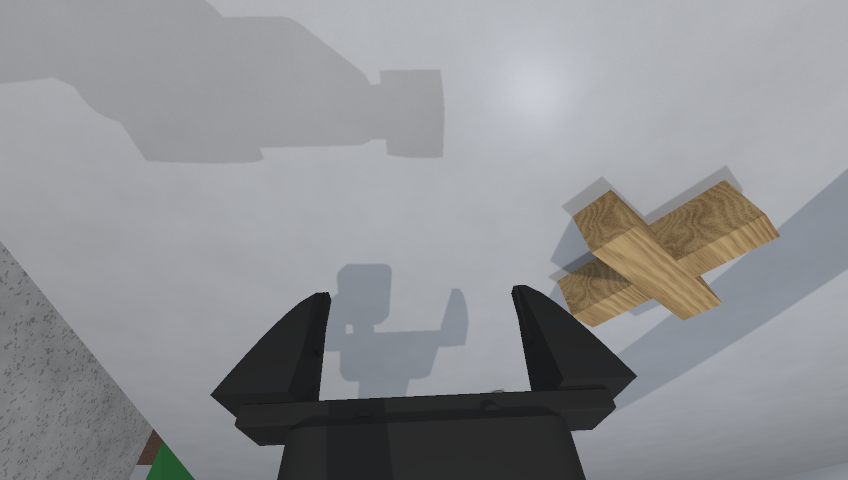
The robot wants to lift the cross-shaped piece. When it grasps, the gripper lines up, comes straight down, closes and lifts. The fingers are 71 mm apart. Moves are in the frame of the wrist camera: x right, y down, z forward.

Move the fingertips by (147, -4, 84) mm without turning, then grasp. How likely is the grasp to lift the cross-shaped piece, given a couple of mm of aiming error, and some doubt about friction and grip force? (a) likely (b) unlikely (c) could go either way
a
